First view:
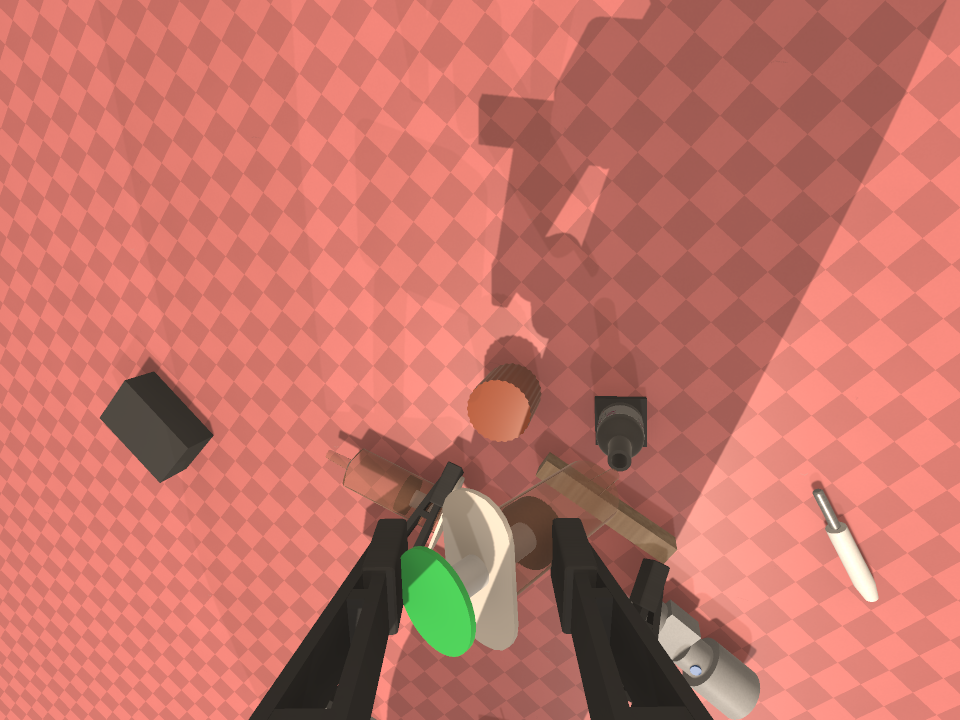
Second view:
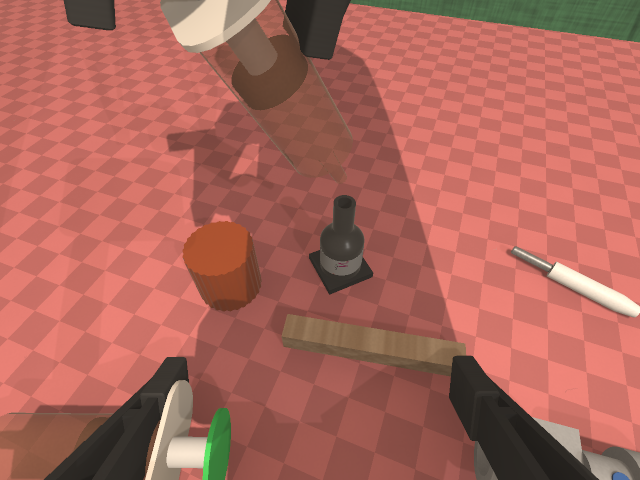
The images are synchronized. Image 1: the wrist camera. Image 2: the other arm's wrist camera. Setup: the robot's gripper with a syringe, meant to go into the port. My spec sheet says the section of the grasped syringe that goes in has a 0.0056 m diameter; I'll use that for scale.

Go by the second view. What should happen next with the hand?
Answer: Tilt the syringe's back end 24° right and 12° farther from the camera, pivoting on its tip. Move the syringe 1.8 mm right. Then guide it straight in.
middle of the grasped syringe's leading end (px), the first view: [613, 474]
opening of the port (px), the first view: [619, 460]
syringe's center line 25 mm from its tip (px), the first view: [573, 502]
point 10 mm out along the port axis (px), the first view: [618, 473]
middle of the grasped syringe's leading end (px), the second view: [341, 178]
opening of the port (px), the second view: [344, 202]
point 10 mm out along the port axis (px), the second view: [346, 183]
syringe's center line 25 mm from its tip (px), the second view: [309, 130]
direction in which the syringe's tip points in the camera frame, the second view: [0.43, 0.44, 0.79]
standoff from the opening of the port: 12.3 mm
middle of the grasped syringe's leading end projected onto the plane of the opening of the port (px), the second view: [339, 203]
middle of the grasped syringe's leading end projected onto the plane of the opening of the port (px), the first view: [614, 459]
